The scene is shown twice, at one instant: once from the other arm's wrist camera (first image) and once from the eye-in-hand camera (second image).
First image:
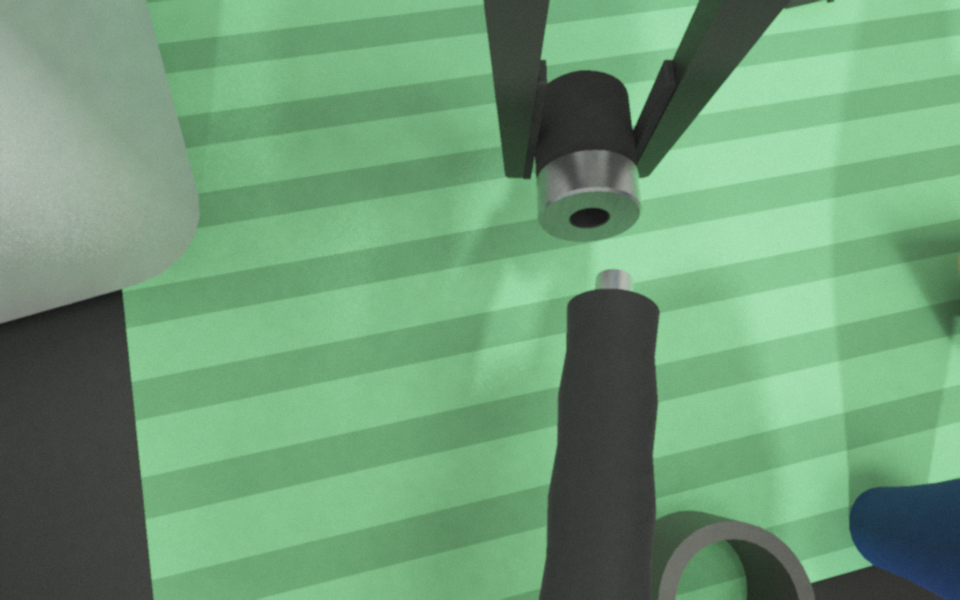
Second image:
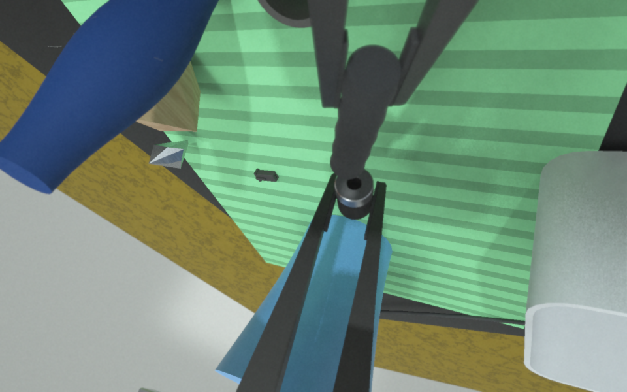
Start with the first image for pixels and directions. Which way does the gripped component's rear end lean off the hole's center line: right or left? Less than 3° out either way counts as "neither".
Left

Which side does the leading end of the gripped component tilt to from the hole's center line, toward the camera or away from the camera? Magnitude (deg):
Away, 8°

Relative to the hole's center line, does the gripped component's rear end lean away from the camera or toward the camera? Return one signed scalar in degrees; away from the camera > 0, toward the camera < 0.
-8

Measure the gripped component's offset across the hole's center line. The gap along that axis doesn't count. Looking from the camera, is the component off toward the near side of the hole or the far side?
Far side
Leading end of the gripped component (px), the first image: (614, 278)
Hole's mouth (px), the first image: (589, 218)
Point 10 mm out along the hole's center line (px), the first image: (594, 276)
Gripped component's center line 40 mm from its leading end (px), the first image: (597, 558)
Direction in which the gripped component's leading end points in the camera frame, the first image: [0.16, -0.86, 0.48]
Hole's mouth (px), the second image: (354, 183)
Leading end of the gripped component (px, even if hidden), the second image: (346, 167)
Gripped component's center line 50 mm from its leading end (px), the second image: (363, 106)
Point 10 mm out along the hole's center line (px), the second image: (353, 172)
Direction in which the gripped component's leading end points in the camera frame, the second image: [-0.01, 0.26, 0.97]
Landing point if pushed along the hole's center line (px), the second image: (347, 177)
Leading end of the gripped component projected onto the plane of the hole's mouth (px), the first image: (609, 224)
